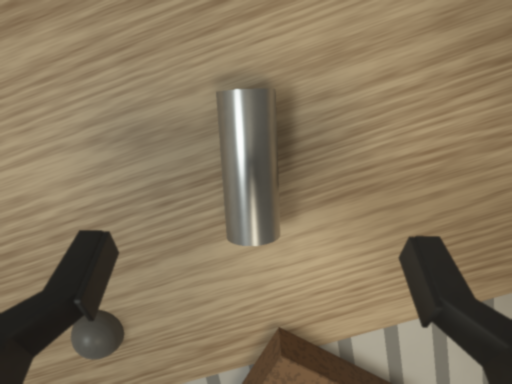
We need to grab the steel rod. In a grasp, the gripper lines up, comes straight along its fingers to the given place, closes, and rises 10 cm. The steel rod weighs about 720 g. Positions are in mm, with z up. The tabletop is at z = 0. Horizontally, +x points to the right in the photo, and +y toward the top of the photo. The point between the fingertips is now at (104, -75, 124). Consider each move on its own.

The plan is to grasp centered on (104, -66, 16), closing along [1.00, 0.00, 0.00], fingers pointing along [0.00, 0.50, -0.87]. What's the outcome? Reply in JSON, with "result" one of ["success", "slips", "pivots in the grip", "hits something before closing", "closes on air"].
{"result": "success"}

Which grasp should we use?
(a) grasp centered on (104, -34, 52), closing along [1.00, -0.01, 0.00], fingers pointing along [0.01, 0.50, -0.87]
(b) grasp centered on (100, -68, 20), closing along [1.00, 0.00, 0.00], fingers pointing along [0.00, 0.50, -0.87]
(b)

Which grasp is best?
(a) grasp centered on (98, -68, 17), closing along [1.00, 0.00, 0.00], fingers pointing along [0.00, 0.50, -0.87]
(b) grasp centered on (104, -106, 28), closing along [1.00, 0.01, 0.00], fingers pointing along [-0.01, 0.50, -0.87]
(a)

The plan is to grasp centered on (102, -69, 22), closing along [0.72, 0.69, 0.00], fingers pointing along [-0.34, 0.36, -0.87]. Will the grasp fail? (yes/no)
yes

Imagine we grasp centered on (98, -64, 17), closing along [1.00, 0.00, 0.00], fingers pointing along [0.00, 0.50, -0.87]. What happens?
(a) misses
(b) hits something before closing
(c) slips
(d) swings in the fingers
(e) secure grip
e
